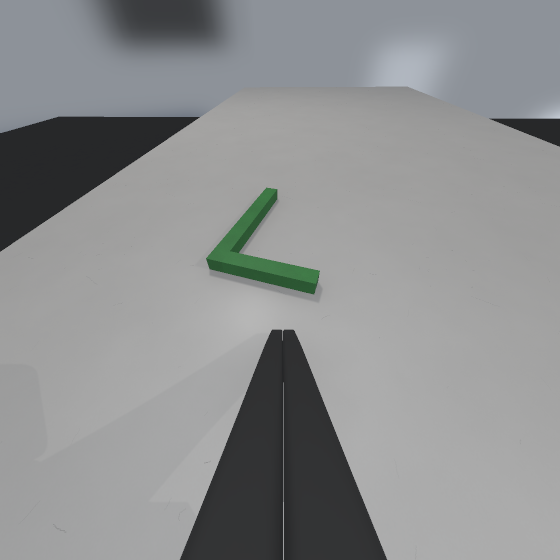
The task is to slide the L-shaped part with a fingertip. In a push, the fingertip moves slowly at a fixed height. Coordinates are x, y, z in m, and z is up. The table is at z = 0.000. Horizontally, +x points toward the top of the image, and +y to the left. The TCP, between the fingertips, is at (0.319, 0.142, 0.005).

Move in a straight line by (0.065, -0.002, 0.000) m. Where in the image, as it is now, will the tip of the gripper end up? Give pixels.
(284, 265)

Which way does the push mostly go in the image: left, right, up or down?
up

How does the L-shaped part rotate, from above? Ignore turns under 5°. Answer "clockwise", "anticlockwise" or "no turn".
anticlockwise

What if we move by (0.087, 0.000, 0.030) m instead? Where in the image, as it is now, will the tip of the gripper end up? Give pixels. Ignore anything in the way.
(281, 218)

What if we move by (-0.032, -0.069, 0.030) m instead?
(449, 368)
